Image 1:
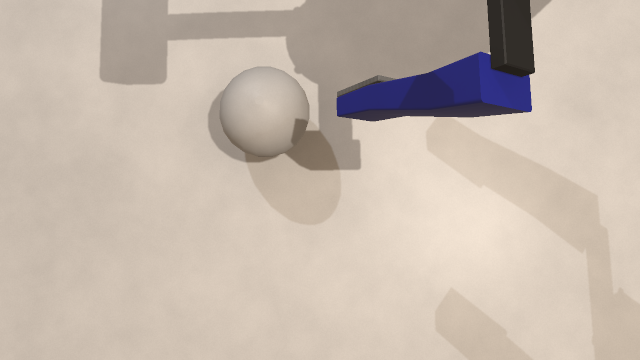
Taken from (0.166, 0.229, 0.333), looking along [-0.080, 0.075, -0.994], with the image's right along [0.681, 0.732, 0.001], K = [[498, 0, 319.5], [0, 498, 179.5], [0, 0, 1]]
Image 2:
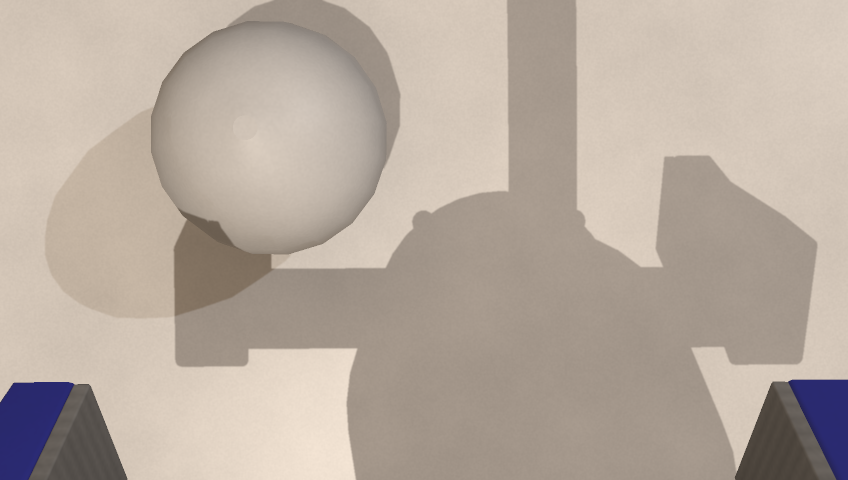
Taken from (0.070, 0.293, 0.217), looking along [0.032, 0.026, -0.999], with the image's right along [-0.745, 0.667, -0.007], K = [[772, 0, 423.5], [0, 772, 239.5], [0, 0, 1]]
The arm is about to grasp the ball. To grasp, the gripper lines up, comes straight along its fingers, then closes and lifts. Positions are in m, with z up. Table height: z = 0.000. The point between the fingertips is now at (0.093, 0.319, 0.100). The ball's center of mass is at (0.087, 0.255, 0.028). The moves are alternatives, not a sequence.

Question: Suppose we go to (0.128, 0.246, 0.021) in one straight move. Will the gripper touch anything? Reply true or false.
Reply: true

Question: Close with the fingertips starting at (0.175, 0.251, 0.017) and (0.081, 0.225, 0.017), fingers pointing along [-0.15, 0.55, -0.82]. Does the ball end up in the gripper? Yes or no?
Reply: No

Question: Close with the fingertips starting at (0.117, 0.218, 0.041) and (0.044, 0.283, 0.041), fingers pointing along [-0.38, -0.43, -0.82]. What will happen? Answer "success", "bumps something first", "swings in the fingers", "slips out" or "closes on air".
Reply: success

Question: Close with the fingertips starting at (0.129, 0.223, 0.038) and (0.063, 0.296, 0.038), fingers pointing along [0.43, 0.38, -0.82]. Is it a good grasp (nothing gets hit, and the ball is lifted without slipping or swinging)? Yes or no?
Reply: Yes

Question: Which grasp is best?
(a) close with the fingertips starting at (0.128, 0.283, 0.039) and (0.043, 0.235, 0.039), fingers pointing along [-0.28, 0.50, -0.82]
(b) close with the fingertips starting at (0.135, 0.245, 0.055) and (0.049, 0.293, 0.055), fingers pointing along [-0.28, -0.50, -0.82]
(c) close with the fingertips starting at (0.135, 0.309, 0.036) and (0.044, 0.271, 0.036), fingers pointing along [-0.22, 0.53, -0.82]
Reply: (a)

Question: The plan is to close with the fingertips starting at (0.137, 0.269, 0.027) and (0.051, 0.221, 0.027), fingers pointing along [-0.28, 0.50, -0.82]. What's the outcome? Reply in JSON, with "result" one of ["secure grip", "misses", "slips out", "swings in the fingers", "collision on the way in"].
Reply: {"result": "secure grip"}

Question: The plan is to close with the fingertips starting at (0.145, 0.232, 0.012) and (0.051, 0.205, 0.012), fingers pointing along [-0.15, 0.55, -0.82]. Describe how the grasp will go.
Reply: The fingers miss it, and close on air.
